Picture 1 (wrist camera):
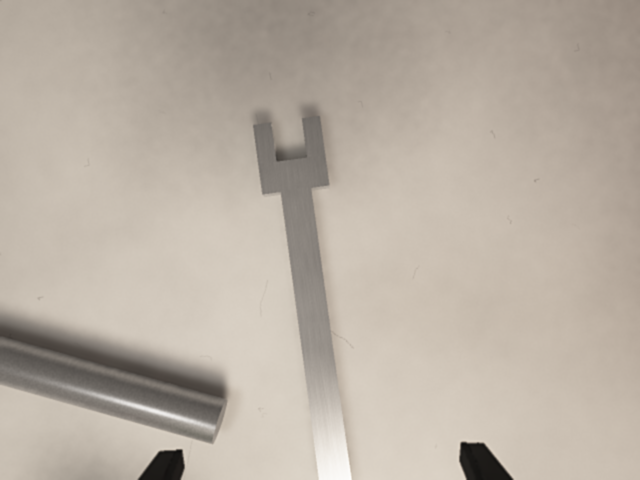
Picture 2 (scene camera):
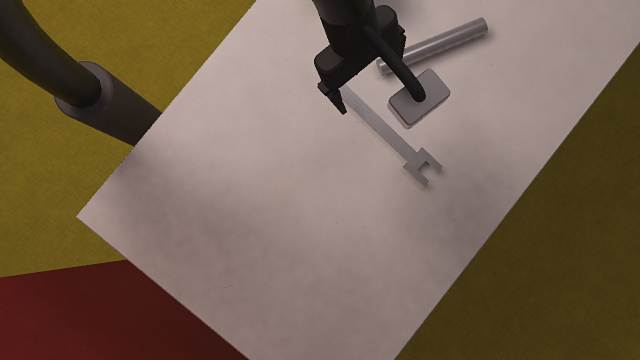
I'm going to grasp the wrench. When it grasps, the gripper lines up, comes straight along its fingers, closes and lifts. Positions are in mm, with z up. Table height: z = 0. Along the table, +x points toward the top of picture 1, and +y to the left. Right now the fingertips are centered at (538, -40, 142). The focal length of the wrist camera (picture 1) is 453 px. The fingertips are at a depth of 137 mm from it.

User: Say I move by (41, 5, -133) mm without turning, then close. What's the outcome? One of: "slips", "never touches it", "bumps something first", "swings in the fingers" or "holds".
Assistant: holds

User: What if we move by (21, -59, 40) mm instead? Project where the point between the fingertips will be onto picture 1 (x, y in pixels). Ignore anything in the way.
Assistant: (595, 433)
